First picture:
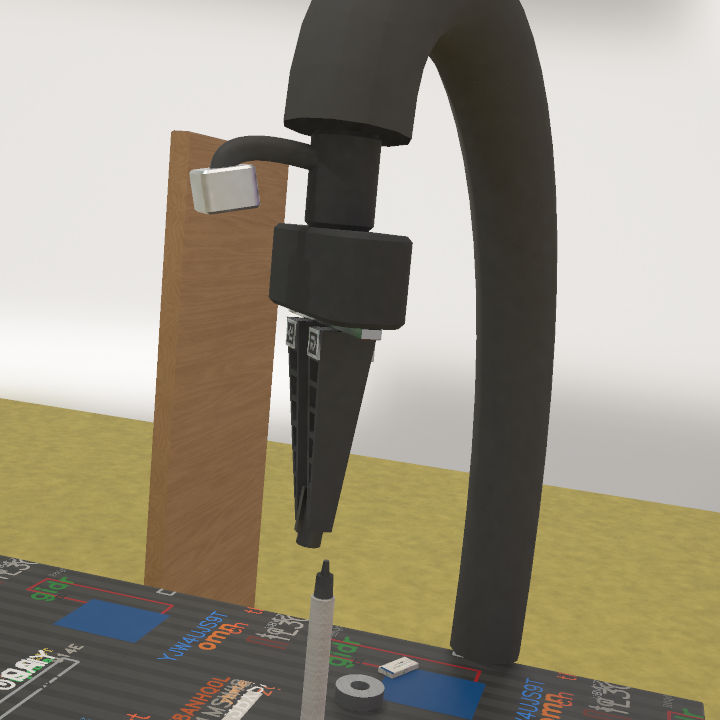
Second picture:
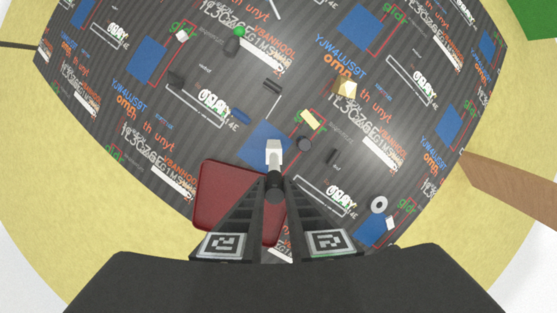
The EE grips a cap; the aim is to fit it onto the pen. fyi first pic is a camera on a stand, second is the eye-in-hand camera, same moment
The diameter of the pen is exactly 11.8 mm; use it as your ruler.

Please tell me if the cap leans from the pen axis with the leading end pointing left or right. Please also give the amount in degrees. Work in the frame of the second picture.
left, 0.1°
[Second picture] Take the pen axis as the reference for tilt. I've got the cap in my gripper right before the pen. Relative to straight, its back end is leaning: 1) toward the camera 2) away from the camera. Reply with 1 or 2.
2
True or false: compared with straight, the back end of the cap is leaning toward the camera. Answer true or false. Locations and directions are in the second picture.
false
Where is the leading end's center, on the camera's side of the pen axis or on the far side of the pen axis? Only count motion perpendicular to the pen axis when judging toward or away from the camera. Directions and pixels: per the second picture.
camera's side
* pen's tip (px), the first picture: [326, 560]
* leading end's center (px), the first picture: [308, 544]
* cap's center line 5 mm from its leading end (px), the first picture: [309, 536]
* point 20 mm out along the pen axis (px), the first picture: [329, 529]
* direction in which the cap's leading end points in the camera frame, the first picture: [-0.19, 0.98, 0.11]
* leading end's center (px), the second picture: [274, 176]
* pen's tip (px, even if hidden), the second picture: [274, 185]
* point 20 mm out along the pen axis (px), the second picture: [275, 193]
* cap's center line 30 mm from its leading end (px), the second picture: [274, 192]
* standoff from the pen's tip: 11 mm
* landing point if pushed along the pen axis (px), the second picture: [274, 173]
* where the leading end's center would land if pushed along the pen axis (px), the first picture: [306, 561]
